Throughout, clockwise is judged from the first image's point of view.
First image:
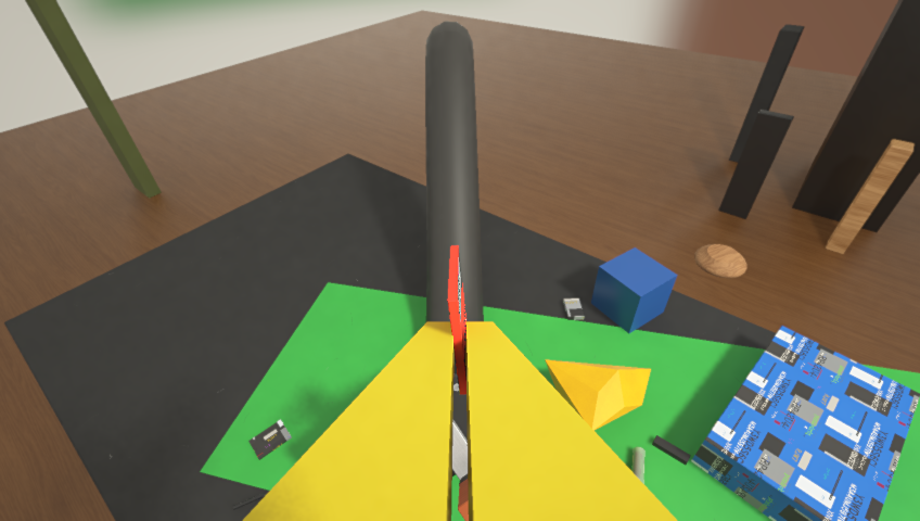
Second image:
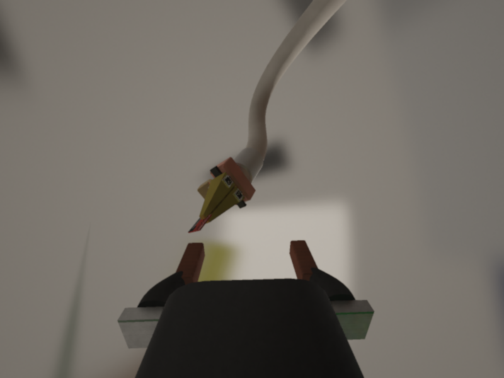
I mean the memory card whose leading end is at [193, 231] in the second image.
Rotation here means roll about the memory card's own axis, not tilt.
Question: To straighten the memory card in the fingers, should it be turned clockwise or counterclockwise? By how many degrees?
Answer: clockwise, 6°
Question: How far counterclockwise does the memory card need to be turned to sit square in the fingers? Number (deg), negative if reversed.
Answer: -6
